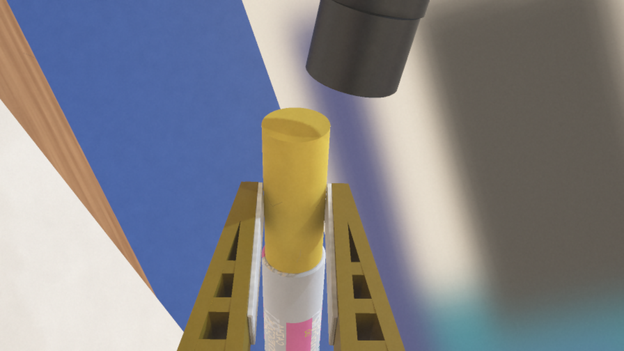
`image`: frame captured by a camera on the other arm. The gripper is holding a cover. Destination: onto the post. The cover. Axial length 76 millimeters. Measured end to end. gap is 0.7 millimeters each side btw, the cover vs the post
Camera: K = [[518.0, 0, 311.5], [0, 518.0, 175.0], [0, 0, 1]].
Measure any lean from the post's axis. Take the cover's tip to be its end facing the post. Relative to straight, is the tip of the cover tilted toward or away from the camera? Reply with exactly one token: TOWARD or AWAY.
TOWARD

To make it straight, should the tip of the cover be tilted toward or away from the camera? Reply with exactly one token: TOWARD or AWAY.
AWAY

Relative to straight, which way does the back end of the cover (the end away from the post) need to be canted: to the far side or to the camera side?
Camera side

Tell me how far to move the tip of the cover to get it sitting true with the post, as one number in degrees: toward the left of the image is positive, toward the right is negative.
-10°

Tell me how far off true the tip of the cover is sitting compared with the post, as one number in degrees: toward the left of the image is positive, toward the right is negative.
10°

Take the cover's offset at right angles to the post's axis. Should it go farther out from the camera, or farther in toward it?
Farther in toward the camera, 2 mm.

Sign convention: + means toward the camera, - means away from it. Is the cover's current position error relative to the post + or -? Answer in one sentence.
The error is -.

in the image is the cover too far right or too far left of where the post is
too far right
